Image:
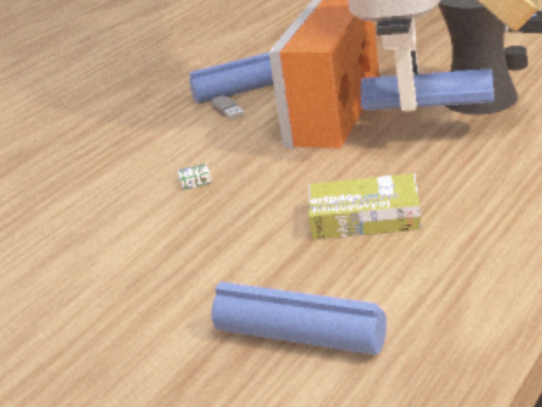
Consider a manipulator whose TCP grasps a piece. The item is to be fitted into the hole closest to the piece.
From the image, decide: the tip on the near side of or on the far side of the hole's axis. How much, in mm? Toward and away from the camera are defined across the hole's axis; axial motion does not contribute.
Unclear from this view: probably between 17.0 mm to the near side and 2.0 mm to the far side. I'd look again from closer, or from another side.
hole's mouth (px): (345, 90)
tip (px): (363, 94)
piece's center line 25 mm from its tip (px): (397, 92)
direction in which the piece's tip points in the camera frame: [-0.98, 0.06, 0.21]
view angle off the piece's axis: 80.6°
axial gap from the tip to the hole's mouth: 14.4 mm
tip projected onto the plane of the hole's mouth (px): (344, 94)
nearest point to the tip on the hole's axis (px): (364, 90)
